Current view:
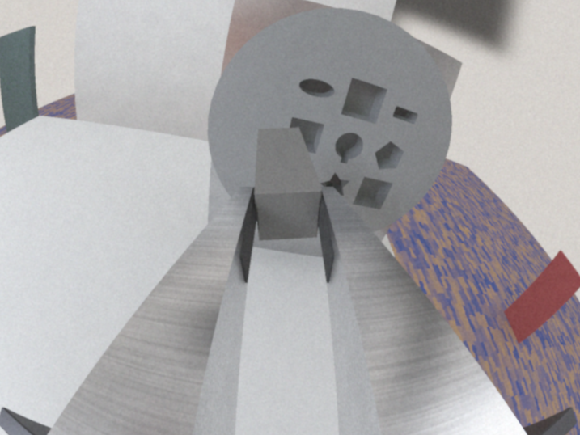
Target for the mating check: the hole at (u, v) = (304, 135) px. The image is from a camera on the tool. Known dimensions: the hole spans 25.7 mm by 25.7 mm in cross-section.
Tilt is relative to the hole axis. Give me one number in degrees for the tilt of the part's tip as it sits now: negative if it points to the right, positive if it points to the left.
+5°

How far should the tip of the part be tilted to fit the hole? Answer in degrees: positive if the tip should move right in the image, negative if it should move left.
+5°

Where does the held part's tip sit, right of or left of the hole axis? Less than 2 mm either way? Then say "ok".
Left

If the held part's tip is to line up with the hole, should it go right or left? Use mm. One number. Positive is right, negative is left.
+18.0

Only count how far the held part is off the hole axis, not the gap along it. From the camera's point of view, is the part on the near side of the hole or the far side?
The near side.

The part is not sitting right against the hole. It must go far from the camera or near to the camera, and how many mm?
Far from the camera, by 9.7 mm.

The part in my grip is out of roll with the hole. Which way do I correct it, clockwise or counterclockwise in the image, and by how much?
Clockwise, by 12°.

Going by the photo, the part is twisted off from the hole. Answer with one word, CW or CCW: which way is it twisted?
CCW

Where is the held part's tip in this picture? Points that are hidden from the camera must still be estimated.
(278, 146)

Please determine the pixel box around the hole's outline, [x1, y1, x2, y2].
[284, 117, 324, 153]

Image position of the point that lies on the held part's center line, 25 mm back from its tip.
(281, 164)

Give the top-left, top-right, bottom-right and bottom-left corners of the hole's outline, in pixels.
(292, 117), (324, 124), (315, 153), (284, 147)

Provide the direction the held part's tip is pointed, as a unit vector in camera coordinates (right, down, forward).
[-0.08, -0.55, 0.83]

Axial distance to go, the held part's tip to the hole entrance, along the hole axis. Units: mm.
42.6 mm

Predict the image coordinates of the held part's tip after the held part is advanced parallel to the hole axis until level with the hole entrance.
(280, 125)
